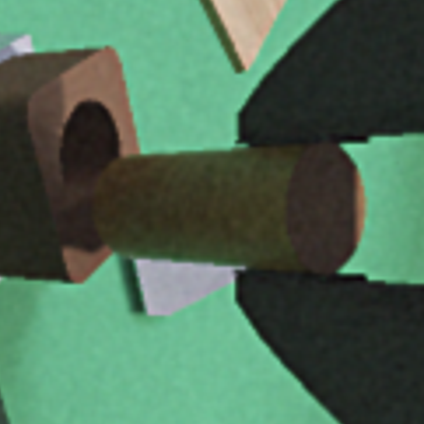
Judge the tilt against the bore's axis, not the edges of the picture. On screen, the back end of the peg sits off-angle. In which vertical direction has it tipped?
Up
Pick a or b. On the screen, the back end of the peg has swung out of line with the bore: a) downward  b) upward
b
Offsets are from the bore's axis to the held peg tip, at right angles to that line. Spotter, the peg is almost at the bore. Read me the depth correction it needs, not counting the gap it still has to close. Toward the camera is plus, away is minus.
+3.2 mm
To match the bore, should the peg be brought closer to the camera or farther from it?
Closer
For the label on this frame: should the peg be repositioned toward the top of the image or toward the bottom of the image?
Top
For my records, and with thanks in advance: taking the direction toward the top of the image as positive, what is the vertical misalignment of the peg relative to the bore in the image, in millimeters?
-9.9 mm
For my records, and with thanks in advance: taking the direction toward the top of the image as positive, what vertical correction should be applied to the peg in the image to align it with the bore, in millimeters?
+9.9 mm
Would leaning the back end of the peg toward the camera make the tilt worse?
Yes
